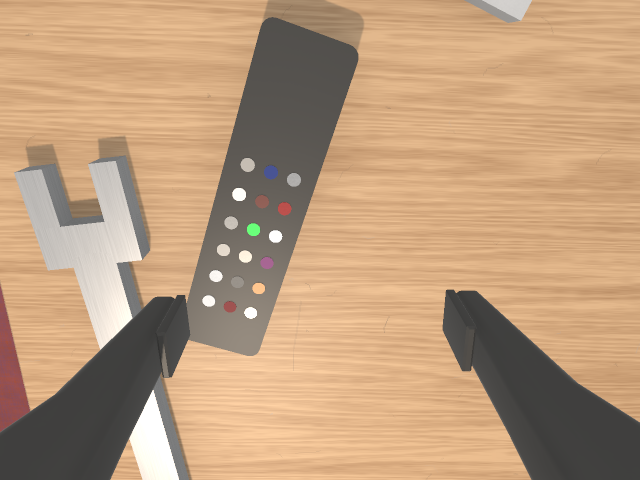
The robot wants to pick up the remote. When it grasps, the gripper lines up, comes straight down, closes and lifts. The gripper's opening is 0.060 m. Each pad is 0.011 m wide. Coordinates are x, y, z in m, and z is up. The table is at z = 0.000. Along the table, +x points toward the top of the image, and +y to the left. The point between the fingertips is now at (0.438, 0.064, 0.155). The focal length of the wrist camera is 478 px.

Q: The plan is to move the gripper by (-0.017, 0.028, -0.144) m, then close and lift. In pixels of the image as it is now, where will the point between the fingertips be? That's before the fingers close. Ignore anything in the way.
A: (260, 205)

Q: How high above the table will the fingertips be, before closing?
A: 0.012 m

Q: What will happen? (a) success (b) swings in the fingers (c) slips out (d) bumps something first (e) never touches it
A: a

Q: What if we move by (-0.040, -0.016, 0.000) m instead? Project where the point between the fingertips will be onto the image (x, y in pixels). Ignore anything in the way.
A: (376, 445)

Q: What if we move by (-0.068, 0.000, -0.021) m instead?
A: (316, 464)

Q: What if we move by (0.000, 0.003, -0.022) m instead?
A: (306, 272)

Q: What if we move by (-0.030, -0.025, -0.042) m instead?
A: (389, 327)

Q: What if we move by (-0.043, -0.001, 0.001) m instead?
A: (320, 457)

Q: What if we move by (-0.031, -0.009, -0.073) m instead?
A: (338, 287)

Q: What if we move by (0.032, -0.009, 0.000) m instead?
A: (357, 178)

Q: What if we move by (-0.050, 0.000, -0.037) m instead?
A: (315, 386)
